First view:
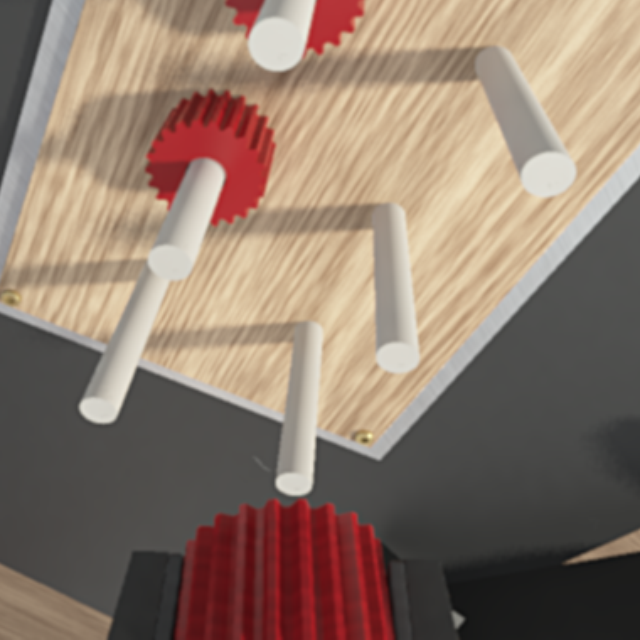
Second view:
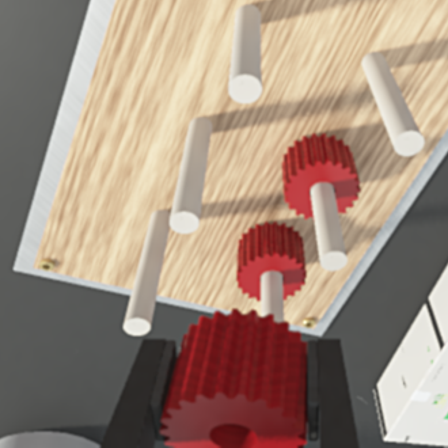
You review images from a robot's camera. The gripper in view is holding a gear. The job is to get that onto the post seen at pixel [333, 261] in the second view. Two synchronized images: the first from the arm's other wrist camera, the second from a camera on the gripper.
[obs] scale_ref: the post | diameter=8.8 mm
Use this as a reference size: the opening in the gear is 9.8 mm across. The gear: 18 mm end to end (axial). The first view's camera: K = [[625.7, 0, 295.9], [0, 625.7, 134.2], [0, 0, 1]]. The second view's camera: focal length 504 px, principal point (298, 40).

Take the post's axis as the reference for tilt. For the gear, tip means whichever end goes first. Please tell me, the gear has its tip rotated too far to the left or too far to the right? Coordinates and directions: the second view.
Too far to the right.

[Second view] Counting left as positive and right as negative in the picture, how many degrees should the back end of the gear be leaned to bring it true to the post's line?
-7°

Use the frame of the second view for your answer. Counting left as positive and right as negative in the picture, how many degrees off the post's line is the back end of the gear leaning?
7°

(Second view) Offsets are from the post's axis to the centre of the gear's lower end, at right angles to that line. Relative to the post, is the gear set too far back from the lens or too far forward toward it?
Too far forward toward the lens, 21.6 mm.

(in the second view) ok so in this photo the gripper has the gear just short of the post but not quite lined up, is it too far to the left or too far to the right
too far to the left

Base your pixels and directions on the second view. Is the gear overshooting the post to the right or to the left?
left
